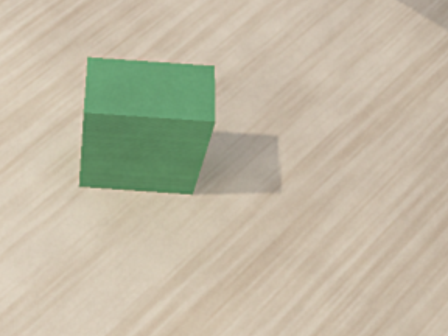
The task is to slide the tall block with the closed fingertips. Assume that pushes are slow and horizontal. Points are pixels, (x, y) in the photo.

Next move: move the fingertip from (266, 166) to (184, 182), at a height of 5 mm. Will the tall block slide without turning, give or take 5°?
No.
